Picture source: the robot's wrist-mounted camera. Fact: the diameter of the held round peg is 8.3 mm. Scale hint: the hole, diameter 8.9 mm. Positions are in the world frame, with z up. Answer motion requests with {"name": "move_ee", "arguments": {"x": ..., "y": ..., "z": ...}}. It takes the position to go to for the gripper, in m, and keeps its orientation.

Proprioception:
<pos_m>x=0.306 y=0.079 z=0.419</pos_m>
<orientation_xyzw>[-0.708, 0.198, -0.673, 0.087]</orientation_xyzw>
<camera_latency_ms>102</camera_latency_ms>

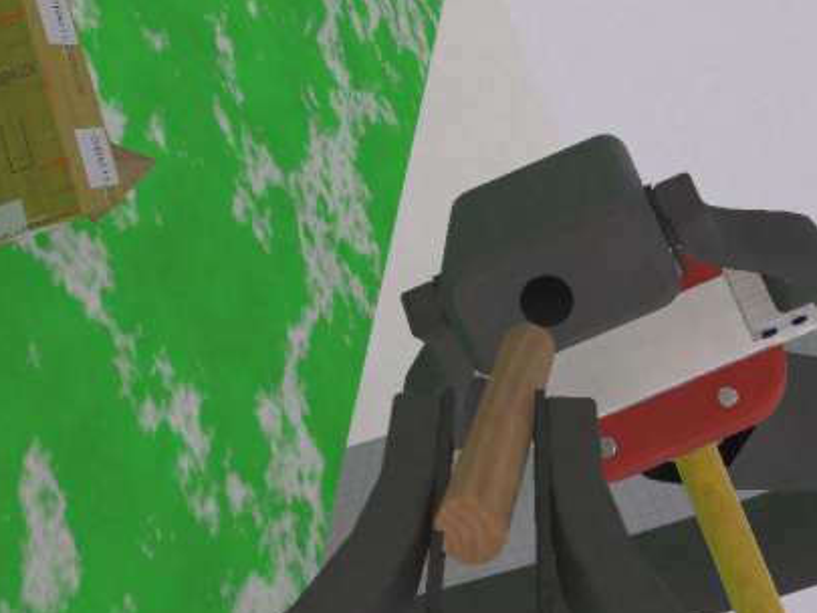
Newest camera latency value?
102 ms
